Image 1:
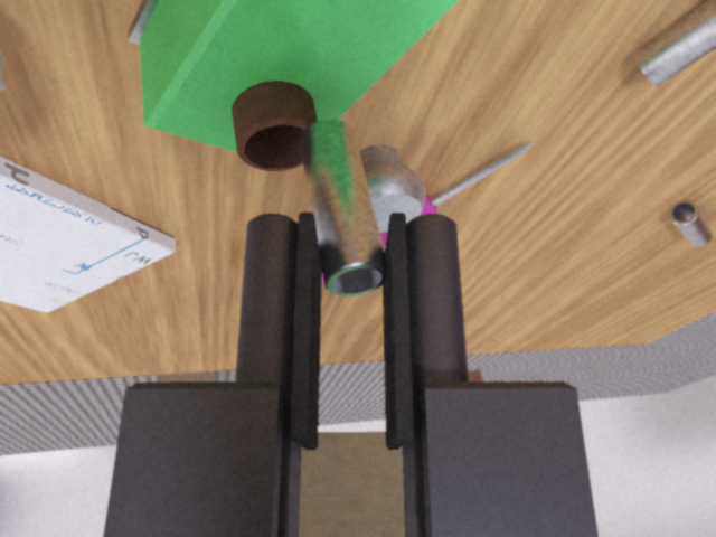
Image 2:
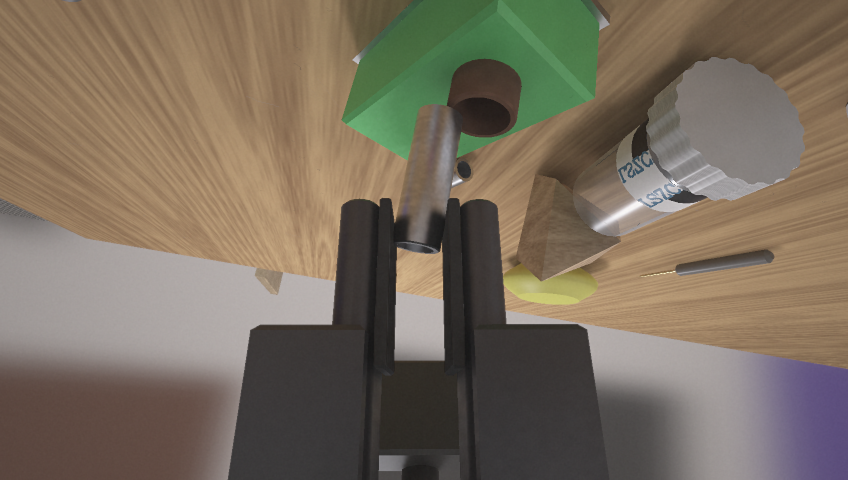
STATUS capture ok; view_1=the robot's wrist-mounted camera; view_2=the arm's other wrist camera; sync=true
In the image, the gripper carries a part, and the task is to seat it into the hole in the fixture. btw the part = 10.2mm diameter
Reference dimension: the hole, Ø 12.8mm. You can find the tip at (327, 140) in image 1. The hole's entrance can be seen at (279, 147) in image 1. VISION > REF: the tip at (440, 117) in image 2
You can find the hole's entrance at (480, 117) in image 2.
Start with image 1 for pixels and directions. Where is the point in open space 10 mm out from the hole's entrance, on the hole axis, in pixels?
(287, 194)
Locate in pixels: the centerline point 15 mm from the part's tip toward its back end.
(341, 205)
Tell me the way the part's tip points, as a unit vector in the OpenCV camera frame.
[-0.18, -0.85, 0.50]
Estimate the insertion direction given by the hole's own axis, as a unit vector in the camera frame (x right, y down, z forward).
[-0.19, -0.90, 0.39]
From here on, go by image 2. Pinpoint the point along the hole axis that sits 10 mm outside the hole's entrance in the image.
(473, 157)
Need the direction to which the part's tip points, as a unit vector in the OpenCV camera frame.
[0.18, -0.96, 0.21]
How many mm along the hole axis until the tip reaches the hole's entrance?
0.8 mm
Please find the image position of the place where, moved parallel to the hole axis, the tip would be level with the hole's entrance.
(440, 114)
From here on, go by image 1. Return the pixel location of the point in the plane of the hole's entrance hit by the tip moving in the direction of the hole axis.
(326, 136)
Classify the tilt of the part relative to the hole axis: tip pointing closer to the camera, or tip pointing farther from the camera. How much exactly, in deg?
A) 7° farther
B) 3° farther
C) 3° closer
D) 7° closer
A
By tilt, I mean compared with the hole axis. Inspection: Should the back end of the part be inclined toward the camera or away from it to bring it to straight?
The back end should be inclined 7° away from the camera.
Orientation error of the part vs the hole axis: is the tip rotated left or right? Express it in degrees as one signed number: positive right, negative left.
0
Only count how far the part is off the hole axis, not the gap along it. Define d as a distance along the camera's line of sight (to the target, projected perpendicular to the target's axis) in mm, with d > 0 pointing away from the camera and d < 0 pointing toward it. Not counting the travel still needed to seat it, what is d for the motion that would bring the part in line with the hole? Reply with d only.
0.9
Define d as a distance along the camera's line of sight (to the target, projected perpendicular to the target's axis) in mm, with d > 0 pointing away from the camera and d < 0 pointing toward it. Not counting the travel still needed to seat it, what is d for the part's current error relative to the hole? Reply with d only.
-0.9
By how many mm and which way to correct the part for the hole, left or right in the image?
8.7 mm left
